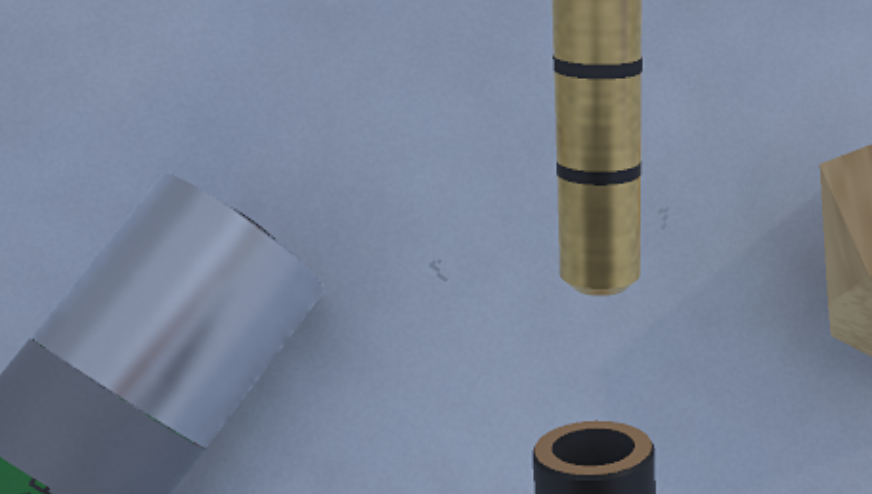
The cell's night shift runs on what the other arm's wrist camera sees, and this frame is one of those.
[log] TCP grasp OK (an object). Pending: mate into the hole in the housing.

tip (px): (600, 285)
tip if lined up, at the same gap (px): (585, 287)
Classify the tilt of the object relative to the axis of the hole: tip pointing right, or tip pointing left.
left
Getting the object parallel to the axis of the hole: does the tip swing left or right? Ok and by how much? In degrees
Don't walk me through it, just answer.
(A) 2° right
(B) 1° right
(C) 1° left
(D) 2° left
A
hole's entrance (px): (593, 446)
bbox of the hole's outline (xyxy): [551, 428, 634, 466]
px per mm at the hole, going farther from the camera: 5.4
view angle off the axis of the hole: 63°
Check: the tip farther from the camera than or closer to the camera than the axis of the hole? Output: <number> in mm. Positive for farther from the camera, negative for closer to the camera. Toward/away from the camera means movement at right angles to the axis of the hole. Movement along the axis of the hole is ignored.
0.2
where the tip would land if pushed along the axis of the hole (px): (607, 445)
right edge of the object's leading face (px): (628, 285)
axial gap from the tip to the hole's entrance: 14.2 mm
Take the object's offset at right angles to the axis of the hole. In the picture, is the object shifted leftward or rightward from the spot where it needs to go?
It's shifted rightward.
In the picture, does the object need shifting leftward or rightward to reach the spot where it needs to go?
It needs shifting leftward.
